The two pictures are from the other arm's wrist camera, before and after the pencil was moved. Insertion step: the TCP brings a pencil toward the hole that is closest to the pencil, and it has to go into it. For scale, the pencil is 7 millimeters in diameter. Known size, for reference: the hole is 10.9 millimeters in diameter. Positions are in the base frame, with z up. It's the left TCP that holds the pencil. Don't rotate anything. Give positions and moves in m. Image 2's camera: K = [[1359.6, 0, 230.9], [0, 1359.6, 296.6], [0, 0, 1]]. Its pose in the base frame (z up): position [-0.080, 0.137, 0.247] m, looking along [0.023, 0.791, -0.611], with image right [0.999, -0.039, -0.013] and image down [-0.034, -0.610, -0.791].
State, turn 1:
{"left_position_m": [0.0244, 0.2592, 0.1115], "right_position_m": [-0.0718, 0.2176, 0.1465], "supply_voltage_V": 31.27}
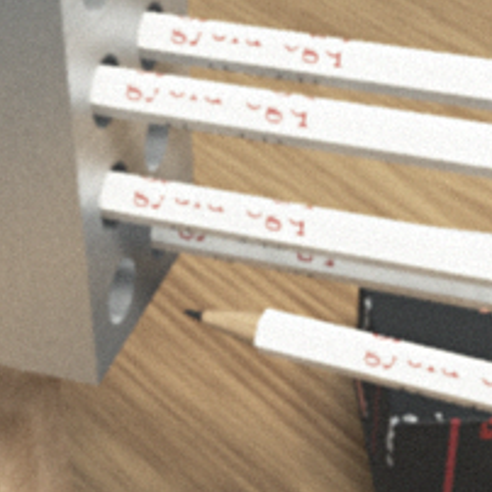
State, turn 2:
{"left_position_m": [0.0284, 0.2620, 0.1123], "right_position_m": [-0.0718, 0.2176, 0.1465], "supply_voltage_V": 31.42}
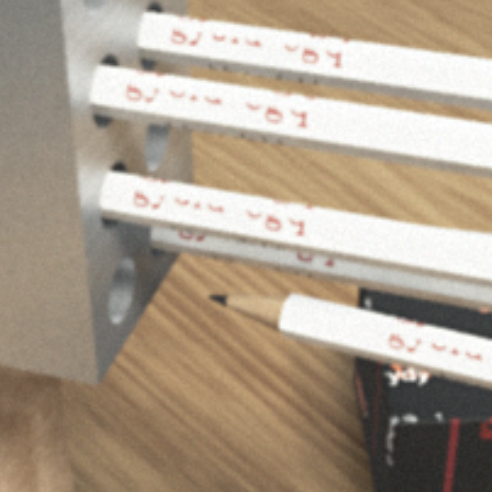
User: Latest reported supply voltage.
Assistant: 31.42 V
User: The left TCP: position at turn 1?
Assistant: [0.0244, 0.2592, 0.1115]
